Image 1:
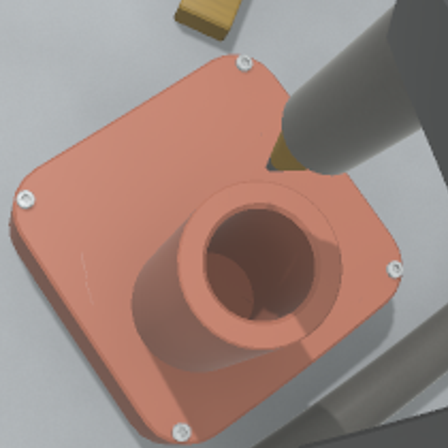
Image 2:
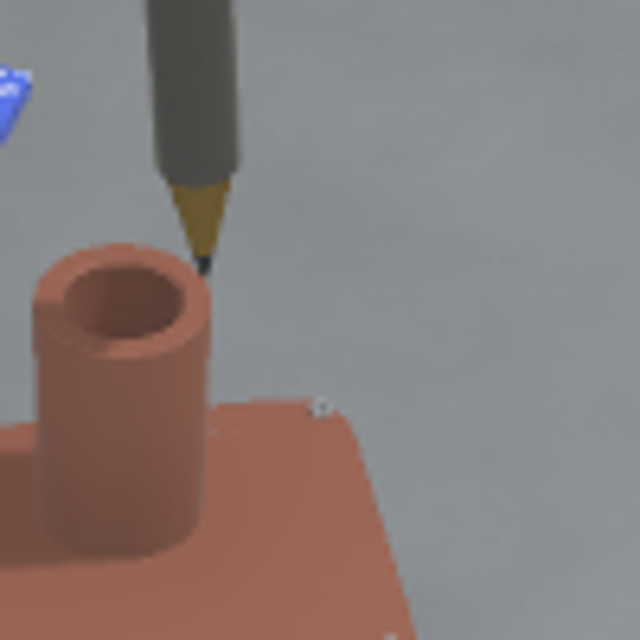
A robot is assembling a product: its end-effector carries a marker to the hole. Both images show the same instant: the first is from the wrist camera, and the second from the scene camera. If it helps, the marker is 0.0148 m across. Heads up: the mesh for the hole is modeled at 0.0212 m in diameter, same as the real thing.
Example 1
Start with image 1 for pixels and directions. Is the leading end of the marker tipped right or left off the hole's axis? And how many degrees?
left, 2 degrees

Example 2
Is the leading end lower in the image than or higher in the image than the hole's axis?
higher

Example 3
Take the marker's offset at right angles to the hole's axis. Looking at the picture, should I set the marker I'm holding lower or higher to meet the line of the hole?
lower

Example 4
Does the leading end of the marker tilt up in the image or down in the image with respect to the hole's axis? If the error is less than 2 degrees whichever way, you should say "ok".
up

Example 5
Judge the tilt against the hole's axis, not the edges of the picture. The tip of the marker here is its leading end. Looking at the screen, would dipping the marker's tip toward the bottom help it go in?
Yes

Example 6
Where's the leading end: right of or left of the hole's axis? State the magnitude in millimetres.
left, 0.4 mm
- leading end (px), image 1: [269, 167]
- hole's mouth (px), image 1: [262, 263]
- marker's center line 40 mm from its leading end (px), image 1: [369, 97]
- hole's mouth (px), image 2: [122, 298]
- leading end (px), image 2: [204, 275]
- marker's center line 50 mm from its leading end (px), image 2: [191, 37]
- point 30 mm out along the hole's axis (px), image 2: [124, 160]
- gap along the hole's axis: 9.7 mm
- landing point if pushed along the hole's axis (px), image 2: [203, 319]
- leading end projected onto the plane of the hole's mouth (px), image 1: [253, 182]

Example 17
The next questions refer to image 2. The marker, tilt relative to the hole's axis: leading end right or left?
right

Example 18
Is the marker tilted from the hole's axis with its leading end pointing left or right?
right
